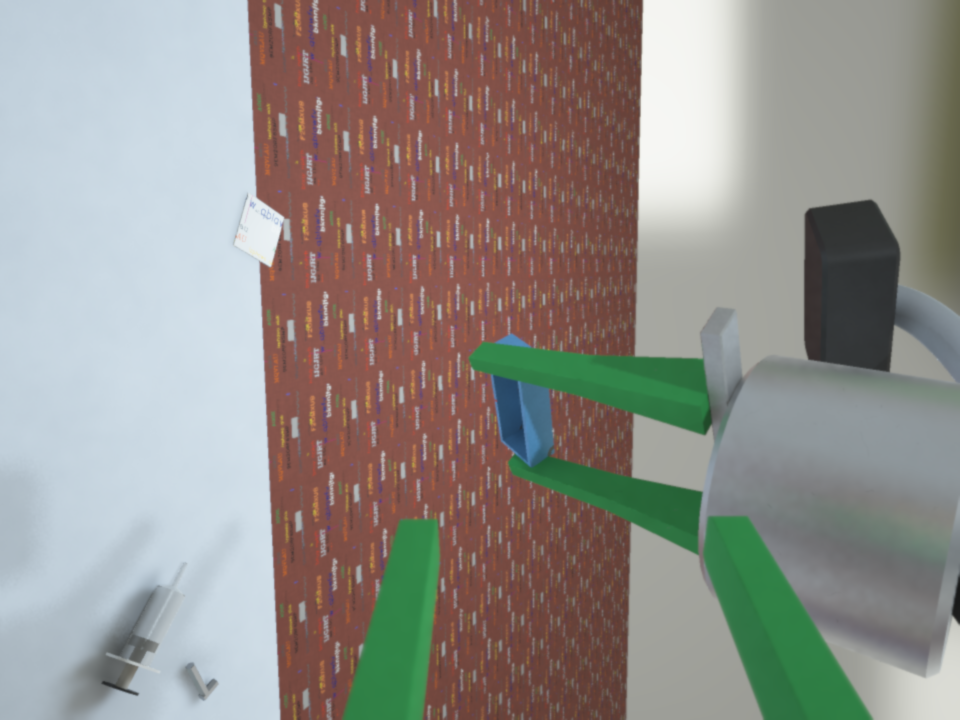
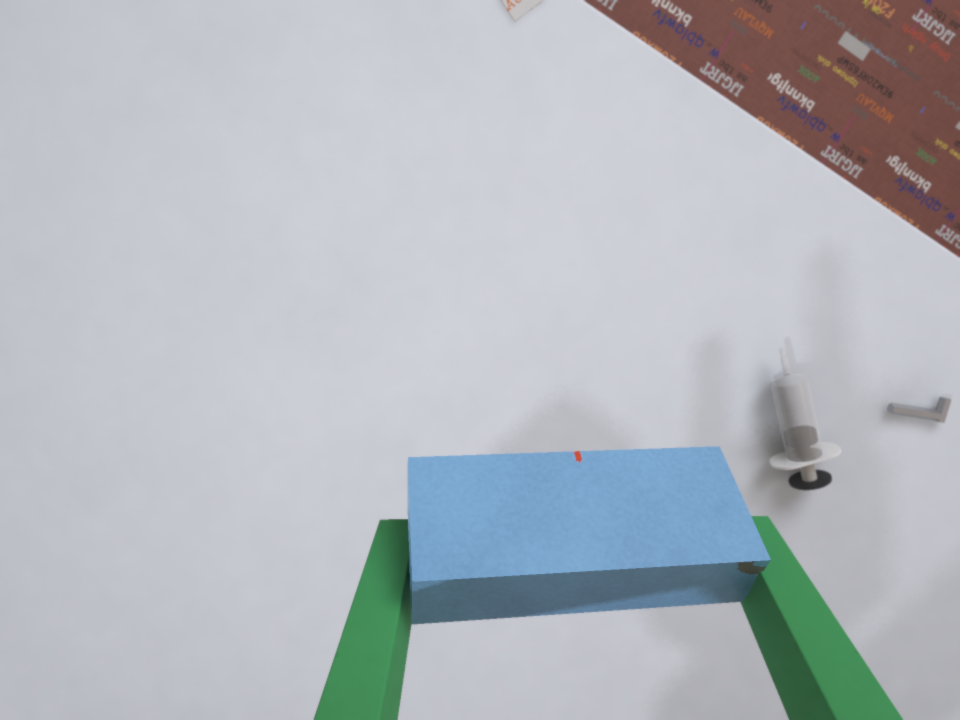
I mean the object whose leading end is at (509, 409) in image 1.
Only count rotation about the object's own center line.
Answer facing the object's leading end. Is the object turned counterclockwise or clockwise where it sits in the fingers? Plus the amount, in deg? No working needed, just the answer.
Clockwise, 6.8°
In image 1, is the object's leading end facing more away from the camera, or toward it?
Toward
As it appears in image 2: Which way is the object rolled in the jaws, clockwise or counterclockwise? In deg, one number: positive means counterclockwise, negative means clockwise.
6.8
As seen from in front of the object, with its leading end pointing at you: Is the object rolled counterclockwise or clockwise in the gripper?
Clockwise
